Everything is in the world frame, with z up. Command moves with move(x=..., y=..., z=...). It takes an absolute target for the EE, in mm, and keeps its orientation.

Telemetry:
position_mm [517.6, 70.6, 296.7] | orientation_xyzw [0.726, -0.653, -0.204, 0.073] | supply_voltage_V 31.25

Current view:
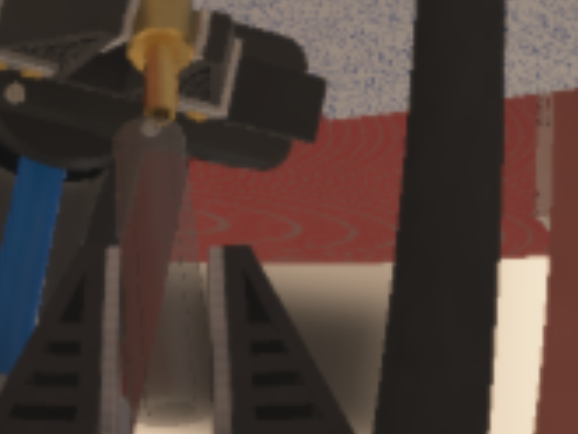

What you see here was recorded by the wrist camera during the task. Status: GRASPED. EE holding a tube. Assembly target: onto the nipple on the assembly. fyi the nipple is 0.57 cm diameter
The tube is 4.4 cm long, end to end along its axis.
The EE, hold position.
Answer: move(x=517.6, y=70.6, z=296.7)
